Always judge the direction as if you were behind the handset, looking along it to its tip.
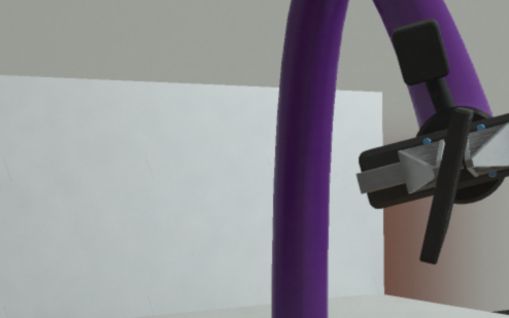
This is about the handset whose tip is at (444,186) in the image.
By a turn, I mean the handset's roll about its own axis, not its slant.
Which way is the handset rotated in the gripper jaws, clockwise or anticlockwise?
anticlockwise
